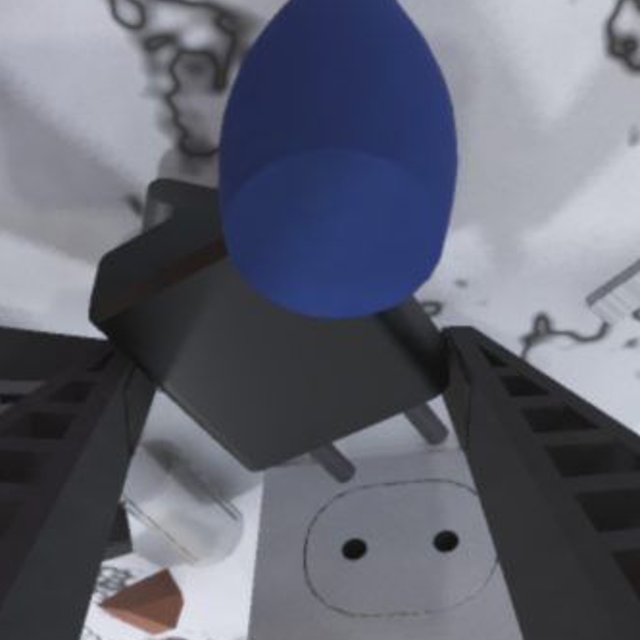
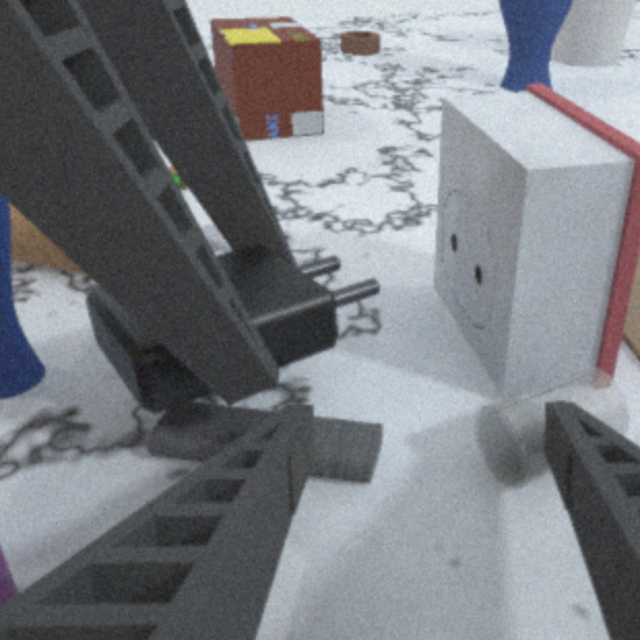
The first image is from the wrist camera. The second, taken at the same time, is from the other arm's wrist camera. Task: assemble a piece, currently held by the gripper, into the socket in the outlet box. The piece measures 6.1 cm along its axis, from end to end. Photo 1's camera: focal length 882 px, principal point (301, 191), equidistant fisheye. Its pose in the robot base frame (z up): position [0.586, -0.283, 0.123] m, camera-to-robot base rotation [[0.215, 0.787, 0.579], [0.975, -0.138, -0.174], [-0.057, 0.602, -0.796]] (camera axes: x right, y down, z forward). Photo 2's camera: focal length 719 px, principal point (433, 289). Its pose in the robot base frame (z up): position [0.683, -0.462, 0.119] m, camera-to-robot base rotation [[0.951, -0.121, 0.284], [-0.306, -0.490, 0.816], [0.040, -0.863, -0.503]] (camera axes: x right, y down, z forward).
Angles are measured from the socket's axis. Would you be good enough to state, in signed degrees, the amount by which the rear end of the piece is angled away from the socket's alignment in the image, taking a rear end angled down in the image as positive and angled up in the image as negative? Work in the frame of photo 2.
+10°

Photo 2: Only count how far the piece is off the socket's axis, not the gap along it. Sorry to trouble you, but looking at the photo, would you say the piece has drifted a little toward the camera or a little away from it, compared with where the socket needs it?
away

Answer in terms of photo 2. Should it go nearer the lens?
Yes

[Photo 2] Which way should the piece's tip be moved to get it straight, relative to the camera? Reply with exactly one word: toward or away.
toward

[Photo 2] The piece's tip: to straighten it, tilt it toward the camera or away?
Toward, by 17°.

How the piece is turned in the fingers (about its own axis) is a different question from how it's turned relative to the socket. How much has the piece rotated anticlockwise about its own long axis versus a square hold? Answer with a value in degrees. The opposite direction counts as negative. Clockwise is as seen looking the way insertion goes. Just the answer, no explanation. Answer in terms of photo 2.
1

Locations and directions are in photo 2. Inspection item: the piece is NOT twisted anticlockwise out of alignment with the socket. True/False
False

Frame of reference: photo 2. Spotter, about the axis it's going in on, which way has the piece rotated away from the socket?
Counterclockwise
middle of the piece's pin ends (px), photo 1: (391, 456)
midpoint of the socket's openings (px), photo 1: (399, 545)
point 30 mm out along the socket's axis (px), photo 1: (378, 464)
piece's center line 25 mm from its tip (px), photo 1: (321, 378)
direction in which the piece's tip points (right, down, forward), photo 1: [0.53, 0.70, 0.49]
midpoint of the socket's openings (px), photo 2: (465, 258)
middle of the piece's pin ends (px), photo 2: (356, 273)
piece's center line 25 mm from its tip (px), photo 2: (268, 301)
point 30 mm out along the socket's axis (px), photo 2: (355, 271)
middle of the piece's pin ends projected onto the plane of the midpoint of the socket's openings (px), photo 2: (462, 261)
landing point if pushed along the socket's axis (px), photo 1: (411, 535)

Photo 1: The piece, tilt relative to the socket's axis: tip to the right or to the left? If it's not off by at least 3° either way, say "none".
right

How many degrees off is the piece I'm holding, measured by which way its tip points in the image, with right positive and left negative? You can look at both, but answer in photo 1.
19°
